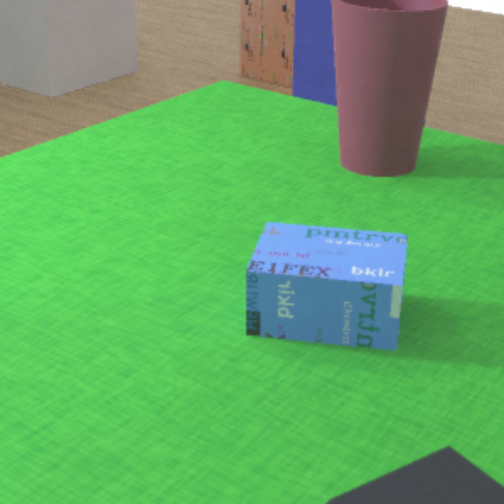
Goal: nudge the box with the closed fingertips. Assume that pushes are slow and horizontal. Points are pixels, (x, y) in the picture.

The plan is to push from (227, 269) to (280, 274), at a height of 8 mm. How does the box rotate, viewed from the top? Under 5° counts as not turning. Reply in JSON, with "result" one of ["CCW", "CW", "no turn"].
{"result": "CW"}
